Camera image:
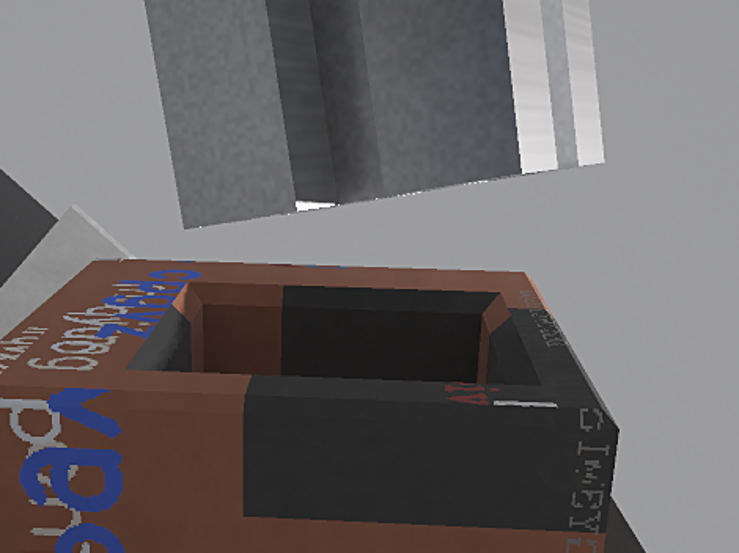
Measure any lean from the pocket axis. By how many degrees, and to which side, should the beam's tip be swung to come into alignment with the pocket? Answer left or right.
11 degrees, left

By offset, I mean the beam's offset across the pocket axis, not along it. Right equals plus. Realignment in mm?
-6 mm

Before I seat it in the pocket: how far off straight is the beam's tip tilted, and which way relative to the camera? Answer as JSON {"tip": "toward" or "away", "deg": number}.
{"tip": "toward", "deg": 9}
